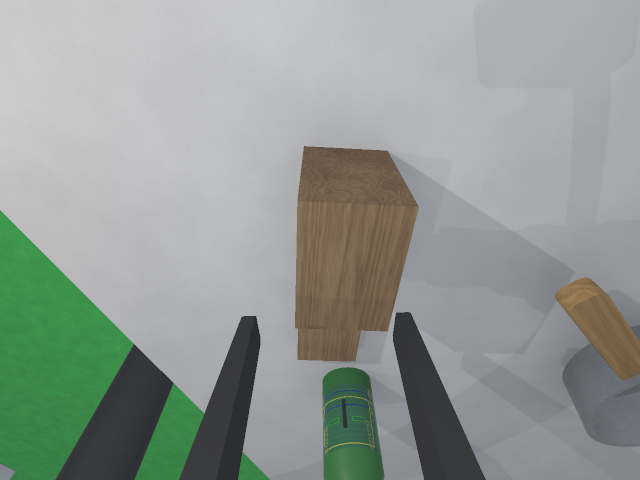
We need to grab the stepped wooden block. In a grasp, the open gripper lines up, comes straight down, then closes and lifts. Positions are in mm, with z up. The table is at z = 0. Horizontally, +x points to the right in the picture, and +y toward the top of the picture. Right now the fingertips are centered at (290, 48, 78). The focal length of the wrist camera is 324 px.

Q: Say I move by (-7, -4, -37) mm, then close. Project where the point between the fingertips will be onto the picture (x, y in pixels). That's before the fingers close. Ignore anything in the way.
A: (310, 277)

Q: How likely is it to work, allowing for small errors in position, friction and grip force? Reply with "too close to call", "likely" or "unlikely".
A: unlikely
